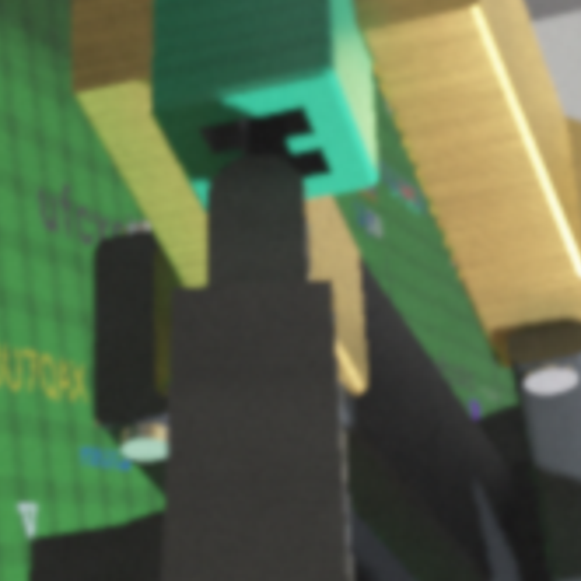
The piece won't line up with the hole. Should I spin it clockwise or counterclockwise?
Spin it 13° counterclockwise.
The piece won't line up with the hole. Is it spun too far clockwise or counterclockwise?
It's spun 13° too far clockwise.
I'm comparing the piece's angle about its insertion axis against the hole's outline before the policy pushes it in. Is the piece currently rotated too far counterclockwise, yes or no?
No.
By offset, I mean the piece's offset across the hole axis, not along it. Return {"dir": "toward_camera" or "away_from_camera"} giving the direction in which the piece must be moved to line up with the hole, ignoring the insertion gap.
{"dir": "toward_camera"}
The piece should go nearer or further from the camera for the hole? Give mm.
Nearer, 2 mm.
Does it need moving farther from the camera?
No.
